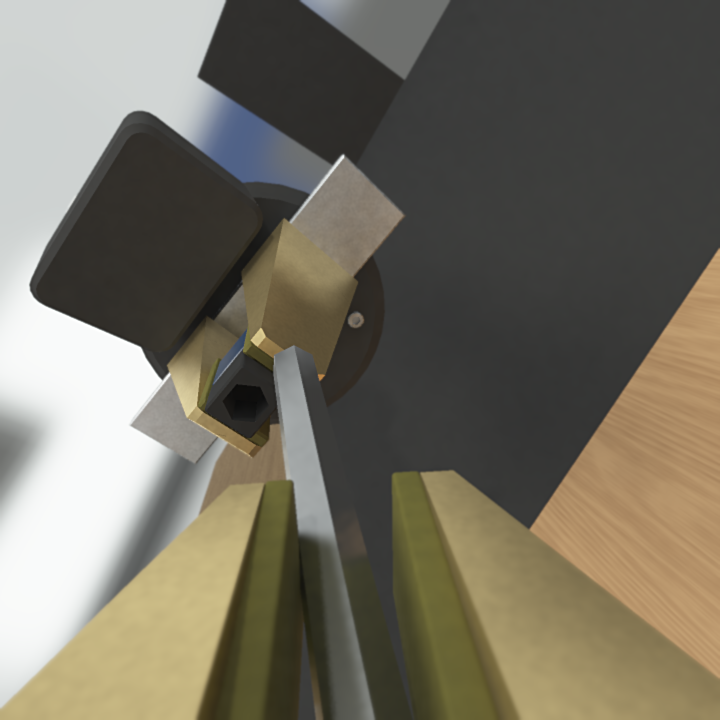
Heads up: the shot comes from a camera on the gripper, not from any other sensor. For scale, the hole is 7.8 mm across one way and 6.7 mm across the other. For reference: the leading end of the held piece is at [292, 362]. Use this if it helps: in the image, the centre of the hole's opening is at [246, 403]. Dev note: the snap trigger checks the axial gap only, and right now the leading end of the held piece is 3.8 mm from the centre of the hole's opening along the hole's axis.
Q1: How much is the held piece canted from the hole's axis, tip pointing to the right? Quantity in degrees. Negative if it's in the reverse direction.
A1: -4
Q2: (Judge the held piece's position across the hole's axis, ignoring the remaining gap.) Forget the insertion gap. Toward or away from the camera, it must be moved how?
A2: Away from the camera
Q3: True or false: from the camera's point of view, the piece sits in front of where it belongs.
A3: True
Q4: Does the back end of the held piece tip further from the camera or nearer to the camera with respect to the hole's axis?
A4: Further
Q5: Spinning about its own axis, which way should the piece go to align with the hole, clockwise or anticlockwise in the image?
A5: It should go anticlockwise.
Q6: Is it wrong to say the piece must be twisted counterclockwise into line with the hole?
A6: No
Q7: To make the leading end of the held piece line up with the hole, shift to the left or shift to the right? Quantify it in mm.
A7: 7.3 mm left
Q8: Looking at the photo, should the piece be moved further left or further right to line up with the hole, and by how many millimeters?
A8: Further left, 7.3 mm
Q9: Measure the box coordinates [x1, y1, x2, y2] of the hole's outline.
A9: [223, 384, 268, 421]
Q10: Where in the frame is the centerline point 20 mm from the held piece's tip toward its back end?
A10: [309, 447]
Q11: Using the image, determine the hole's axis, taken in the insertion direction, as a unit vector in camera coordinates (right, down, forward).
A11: [-0.17, -0.34, 0.92]
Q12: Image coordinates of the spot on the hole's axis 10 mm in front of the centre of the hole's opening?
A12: [242, 432]
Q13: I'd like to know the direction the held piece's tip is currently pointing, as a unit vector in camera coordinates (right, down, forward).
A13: [-0.22, -0.51, 0.83]
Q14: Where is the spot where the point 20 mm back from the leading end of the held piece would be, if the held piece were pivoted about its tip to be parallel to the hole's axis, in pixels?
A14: [298, 421]
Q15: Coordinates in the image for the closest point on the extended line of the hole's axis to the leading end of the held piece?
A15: [244, 413]
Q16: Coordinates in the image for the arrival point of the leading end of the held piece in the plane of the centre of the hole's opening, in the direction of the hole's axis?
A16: [291, 355]
